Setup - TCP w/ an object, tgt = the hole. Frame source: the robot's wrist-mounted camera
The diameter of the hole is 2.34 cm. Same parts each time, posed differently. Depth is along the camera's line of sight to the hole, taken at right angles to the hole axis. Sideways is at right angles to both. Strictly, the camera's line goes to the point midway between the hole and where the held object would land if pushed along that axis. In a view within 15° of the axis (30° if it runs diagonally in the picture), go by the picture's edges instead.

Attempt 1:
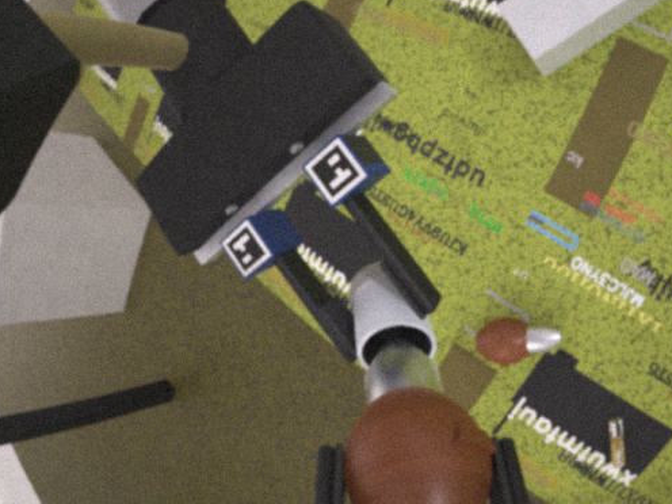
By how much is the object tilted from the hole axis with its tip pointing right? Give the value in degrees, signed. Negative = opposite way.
0
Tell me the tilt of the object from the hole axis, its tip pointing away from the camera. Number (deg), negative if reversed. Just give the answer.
0
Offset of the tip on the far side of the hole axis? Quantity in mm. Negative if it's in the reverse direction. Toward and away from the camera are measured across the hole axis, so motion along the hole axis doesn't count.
-0.2
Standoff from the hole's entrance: 0.7 mm

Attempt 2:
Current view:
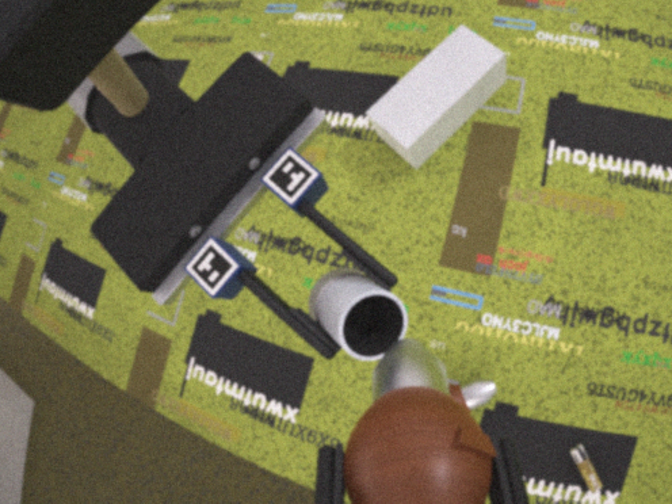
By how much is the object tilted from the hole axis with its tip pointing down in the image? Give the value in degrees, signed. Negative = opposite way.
-33
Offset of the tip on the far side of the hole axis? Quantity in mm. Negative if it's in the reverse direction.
6.6
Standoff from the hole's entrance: 15.2 mm

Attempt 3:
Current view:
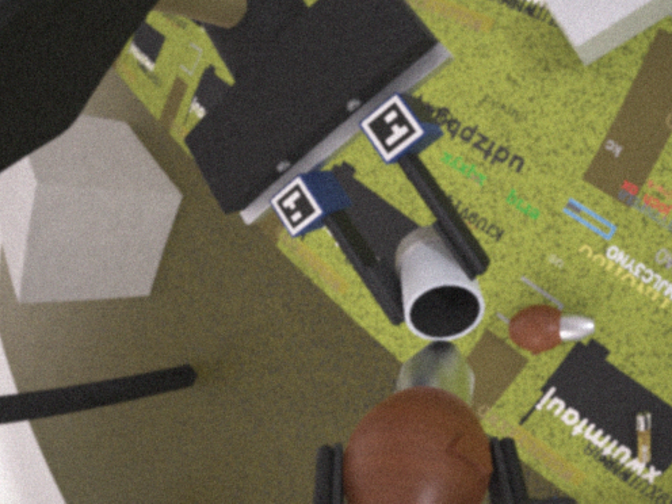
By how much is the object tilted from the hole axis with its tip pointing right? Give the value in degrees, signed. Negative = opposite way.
15
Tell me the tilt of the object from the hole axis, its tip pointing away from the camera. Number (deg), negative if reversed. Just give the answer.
3
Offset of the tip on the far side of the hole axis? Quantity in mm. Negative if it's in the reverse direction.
10.7
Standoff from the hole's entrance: 7.6 mm

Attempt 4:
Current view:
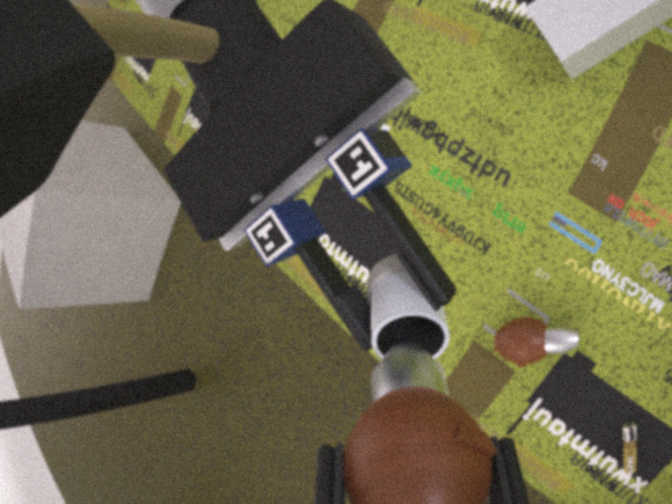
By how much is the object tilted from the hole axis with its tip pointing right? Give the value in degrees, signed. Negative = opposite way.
-1
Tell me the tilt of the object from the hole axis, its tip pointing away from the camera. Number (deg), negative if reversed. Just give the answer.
2
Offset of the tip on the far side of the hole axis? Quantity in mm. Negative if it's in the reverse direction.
0.8
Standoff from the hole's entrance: 5.5 mm

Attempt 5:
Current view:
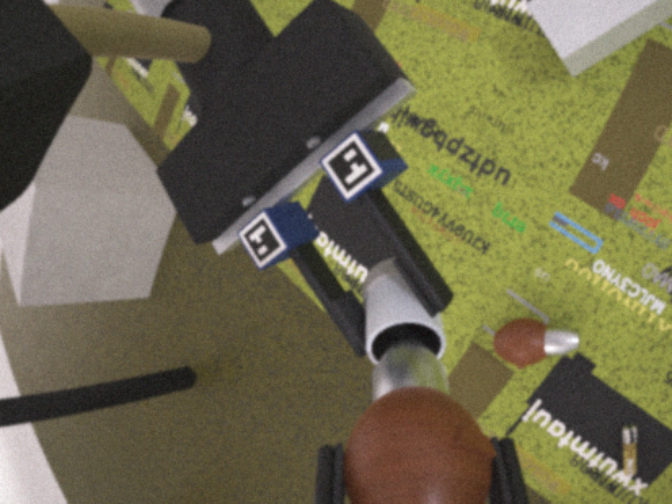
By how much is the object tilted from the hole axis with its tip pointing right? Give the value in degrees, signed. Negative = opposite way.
0
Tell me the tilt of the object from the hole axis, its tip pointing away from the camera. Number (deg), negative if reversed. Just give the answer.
0
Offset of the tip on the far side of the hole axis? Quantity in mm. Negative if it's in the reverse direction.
0.0
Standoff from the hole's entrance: 1.4 mm
